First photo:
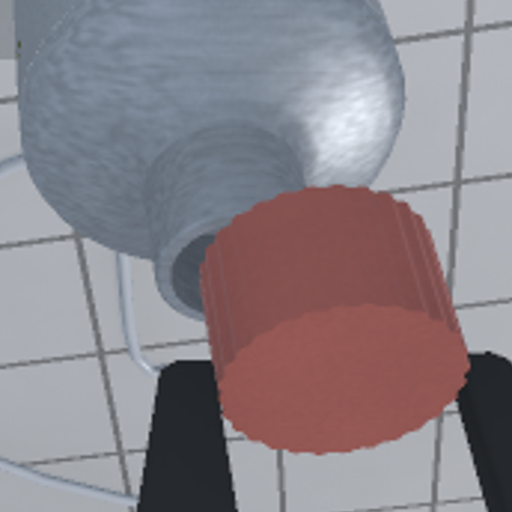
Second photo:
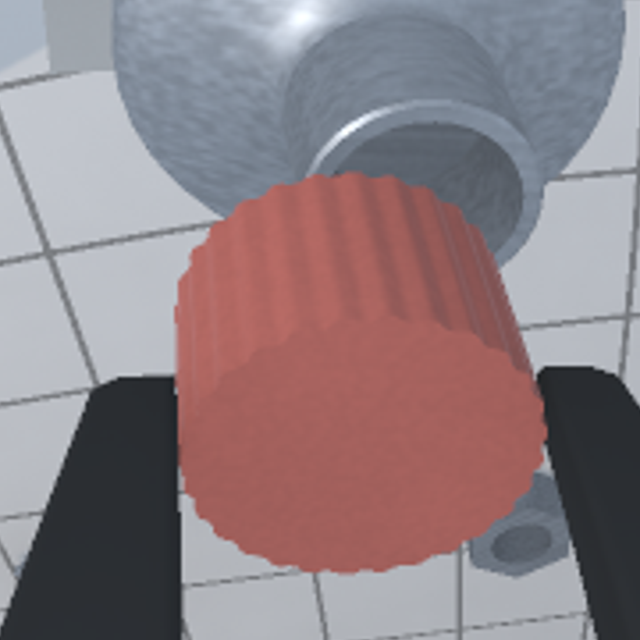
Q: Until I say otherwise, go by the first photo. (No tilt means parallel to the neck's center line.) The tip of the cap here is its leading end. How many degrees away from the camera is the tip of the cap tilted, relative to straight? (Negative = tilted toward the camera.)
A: -1.8°
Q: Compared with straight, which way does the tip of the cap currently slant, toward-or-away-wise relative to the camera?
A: Toward the camera
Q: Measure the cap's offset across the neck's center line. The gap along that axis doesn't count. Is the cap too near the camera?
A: Yes
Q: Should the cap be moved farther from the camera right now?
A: Yes
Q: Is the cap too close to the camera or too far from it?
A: Too close
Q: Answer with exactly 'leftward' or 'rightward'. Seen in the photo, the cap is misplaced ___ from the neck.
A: rightward
